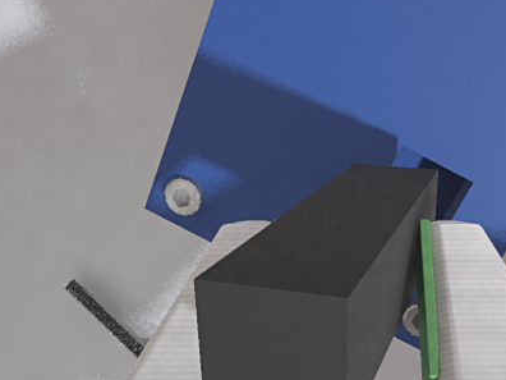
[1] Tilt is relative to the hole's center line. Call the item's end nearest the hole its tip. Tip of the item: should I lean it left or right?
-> Left.

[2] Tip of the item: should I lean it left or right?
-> Left.

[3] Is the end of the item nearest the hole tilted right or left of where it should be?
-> right

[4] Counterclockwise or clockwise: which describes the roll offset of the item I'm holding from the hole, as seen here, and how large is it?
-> Counterclockwise, 25.0°.

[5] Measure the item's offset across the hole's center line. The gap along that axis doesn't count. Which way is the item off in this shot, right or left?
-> It's off to the left.

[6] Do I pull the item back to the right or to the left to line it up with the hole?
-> right
